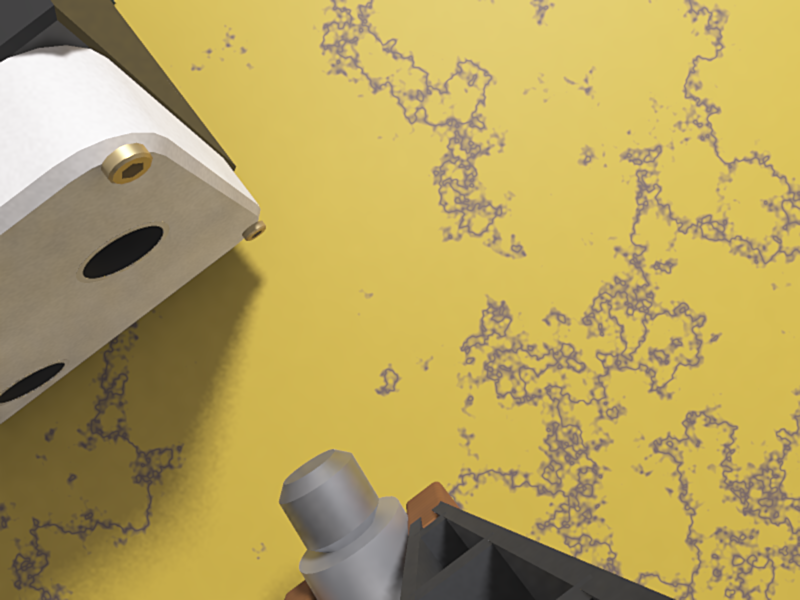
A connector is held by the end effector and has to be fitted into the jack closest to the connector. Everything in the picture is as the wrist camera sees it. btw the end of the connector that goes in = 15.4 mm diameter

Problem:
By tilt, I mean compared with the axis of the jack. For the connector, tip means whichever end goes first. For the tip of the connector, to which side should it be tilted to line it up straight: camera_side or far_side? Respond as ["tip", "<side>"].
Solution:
["tip", "far_side"]
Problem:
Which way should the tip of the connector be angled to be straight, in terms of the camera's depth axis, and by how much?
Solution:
Away from the camera, 2°
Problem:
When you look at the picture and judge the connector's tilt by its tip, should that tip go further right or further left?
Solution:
The tip should go further left.
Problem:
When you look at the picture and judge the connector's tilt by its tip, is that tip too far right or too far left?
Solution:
The tip is too far right.
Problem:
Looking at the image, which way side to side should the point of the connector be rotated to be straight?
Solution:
Left
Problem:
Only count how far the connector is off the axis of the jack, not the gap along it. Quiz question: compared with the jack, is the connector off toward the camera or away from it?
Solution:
Toward it
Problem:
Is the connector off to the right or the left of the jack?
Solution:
It's off to the right.
